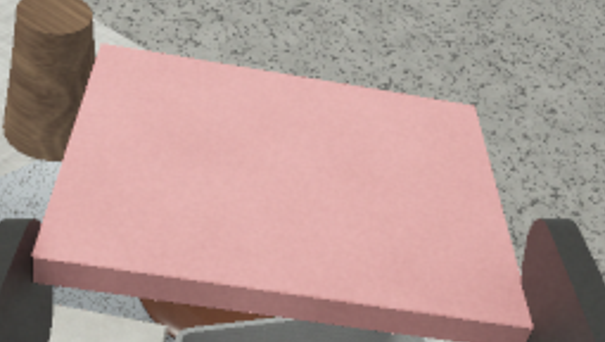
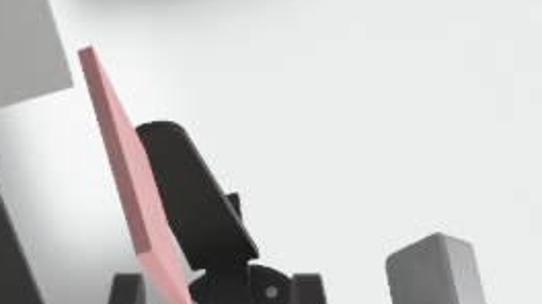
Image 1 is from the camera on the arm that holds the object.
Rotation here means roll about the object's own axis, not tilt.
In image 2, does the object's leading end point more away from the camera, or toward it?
toward
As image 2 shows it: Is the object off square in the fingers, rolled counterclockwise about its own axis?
yes
